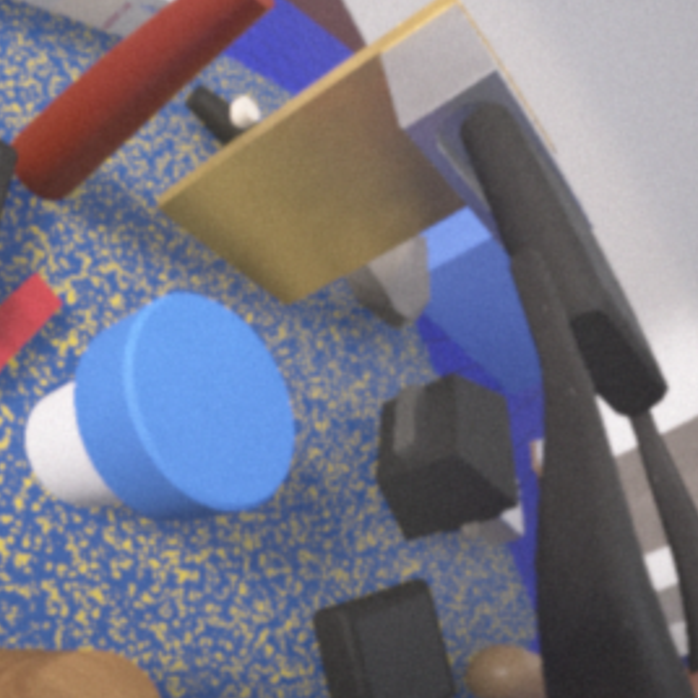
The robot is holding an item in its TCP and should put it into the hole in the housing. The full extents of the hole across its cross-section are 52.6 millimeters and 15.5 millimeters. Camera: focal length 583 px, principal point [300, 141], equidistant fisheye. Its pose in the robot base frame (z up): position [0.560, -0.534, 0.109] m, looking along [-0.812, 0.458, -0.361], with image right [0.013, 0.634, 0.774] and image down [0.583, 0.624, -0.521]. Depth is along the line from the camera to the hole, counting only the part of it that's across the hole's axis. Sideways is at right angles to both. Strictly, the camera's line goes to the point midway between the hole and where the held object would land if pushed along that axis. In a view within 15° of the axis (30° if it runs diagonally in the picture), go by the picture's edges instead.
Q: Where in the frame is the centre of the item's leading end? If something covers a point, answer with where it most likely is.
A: [526, 177]
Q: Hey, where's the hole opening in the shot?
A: [512, 185]
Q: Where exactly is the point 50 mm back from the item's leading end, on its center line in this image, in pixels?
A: [611, 360]
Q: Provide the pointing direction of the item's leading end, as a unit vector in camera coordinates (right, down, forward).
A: [-0.02, -0.57, 0.82]
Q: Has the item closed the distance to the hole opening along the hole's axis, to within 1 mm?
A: no
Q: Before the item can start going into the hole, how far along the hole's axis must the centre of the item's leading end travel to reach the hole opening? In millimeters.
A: 3.2 mm
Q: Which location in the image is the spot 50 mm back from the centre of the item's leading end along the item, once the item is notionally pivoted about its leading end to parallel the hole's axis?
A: [607, 363]
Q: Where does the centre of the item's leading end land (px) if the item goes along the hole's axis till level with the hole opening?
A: [522, 168]
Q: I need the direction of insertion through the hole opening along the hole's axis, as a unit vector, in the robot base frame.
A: [-1.00, 0.00, 0.00]
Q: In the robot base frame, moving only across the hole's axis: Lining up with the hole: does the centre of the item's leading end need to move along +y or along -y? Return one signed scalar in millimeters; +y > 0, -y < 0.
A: 2.8
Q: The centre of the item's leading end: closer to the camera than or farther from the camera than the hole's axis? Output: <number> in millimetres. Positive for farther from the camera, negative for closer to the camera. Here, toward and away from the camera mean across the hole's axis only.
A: -3.3
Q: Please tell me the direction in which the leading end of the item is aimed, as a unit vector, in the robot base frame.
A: [-1.00, 0.01, -0.02]
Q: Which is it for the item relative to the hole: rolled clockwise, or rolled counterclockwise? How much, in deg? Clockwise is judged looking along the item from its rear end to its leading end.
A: counterclockwise, 3°
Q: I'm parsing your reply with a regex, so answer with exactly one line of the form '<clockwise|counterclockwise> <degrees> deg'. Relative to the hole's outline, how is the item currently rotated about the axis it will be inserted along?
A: counterclockwise 3 deg
